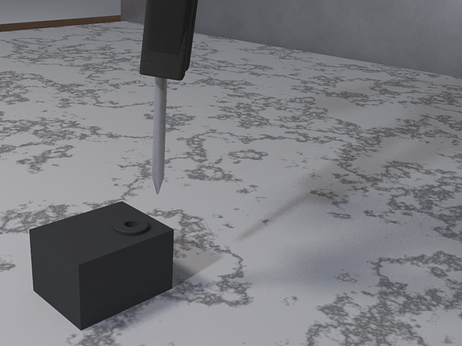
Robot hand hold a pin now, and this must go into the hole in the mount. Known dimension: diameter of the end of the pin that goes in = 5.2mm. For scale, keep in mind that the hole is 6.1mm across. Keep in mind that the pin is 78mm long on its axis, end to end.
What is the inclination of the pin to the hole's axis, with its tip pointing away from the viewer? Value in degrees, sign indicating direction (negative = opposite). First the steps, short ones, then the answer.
If it were straight, the pin would be seen about 66° from end-on
It's seen about 72° from end-on
Its top leans 72 - 66 = 6° away from the viewer, so its tip points toward the viewer
Final answer: -6
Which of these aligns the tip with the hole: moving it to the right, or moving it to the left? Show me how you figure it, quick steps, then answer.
Tip at (157, 194), hole at (131, 224)
Gap along the axis ≈ 15.4 mm
Pushed straight in, it lands at (156, 226)
Its miss has a component of 25.7 px to the right
Scale that way ≈ 2.3 px/mm
Offset = 25.7 / 2.3 = 11.2 mm
Final answer: left
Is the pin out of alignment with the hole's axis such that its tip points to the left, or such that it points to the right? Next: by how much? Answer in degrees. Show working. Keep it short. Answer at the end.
Tip at (157, 194)
30 mm back along its center line: (159, 125)
If it were straight, that would be at (158, 127)
The difference has a component of 0.9 px to the right
At about 2.44 px/mm, that's 0.9 / 2.44 = 0.4 mm
Its top leans asin(0.4 / 30) = 1° that way, so its tip points to the left
Final answer: 1° left
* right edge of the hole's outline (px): (138, 223)
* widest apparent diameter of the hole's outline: 14 px
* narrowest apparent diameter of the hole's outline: 6 px
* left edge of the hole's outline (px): (124, 224)
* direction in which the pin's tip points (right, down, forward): [-0.06, 0.96, 0.28]
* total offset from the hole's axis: 11.4 mm
